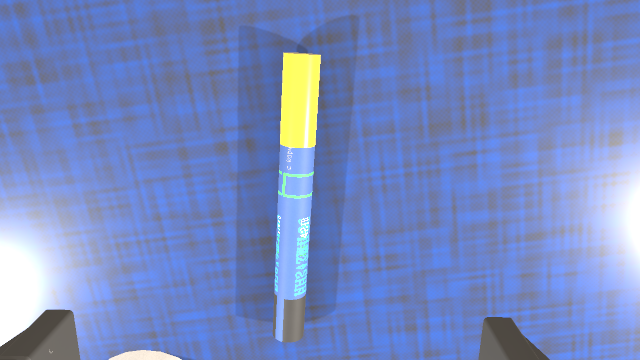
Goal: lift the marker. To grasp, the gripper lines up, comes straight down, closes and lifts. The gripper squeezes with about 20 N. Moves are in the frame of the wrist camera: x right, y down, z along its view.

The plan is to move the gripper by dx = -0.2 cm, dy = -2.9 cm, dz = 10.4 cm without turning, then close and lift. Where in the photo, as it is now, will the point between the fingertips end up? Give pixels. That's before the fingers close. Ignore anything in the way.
[294, 207]

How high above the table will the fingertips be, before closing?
0.6 cm

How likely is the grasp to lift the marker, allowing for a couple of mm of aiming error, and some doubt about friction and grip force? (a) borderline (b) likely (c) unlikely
b
